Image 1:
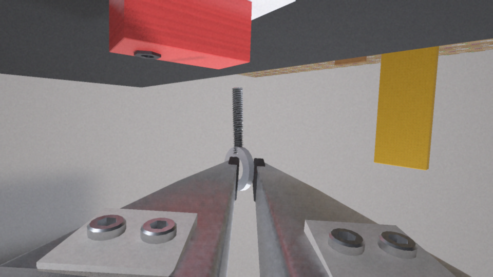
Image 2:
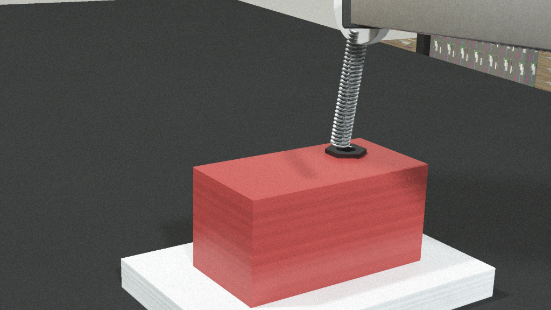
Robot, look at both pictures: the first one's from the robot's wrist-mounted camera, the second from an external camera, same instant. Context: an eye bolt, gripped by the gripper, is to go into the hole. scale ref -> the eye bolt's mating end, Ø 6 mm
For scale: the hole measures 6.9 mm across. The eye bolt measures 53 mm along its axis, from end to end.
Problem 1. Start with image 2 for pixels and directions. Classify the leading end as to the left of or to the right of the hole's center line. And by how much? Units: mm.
left, 2.0 mm
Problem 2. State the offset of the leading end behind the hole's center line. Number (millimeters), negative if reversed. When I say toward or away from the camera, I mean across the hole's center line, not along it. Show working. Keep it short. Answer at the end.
Image 2: leading end at (339, 144), hole at (346, 148)
Image 1: leading end at (237, 88), hole at (147, 56)
Let g be the gap along the axis, d the offset away from image 2's camera, and s the offset to the right in image 2
s ≈ -2.0 mm
In image 2 it looks 1.2 mm out along the axis: 0.96 g + 0.29 d = 1.2
In image 1 it looks 44.6 mm across the axis (right is positive): -0.82 d - 0.57 s = 44.6
Solving: g = 17.3 mm, d = -53.0 mm
=> -53.0
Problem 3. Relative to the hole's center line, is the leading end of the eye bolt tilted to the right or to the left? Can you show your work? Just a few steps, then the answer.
Leading end at (339, 144)
30 mm back along its center line: (356, 45)
If it were straight, that would be at (345, 42)
The difference has a component of 11.5 px to the right
At about 3.56 px/mm, that's 11.5 / 3.56 = 3.2 mm
Its rear end leans asin(3.2 / 30) = 6° that way, so its leading end points to the left
=> left
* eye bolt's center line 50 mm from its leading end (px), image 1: (238, 183)
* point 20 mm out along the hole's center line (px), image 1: (147, 92)
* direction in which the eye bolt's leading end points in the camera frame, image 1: [-0.01, -1.00, 0.05]
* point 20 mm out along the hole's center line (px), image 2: (348, 93)
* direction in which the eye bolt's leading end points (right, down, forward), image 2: [-0.13, 0.92, 0.38]
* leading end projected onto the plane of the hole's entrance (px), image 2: (337, 198)
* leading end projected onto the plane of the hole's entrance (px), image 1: (238, 55)
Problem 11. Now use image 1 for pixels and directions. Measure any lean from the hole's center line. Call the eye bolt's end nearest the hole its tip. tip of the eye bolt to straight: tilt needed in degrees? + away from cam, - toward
-7°
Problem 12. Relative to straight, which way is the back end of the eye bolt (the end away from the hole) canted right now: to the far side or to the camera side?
Camera side
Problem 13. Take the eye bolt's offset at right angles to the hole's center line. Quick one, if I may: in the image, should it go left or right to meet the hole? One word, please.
left
